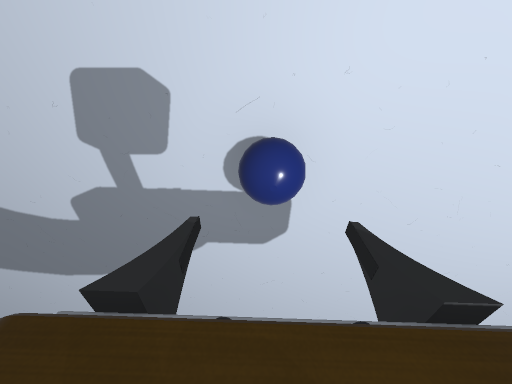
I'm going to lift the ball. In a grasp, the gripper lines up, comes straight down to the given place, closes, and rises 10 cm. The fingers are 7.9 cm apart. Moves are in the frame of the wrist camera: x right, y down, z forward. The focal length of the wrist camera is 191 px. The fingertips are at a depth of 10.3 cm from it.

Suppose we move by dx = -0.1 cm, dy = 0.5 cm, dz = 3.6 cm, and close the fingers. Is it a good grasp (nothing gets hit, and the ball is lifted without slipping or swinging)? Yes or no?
No

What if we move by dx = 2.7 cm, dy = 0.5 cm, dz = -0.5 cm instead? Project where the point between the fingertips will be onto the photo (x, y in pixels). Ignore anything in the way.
(327, 236)

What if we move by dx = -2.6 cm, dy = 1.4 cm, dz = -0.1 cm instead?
(225, 250)

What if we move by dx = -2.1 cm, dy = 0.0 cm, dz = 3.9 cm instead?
(240, 215)

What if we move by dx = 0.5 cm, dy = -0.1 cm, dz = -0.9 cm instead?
(284, 225)

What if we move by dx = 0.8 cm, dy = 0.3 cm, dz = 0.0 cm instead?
(289, 230)

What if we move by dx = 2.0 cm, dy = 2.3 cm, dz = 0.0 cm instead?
(309, 266)

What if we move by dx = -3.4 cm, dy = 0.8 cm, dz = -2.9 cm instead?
(192, 256)

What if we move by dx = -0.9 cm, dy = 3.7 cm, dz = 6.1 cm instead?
(256, 255)
